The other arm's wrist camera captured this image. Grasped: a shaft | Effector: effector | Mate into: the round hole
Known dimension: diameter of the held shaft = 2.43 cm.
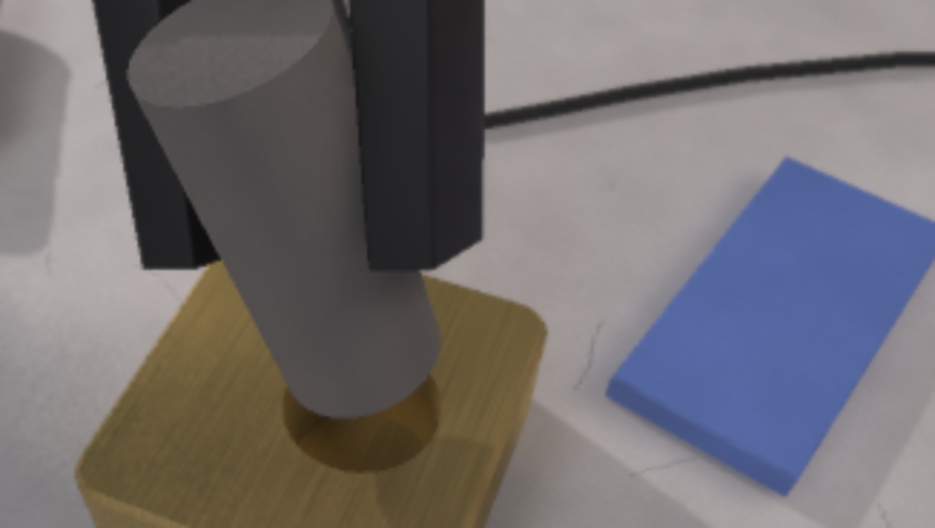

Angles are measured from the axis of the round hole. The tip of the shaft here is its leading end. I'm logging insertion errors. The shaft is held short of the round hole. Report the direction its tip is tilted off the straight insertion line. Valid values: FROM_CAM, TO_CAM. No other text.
TO_CAM

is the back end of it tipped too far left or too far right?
left
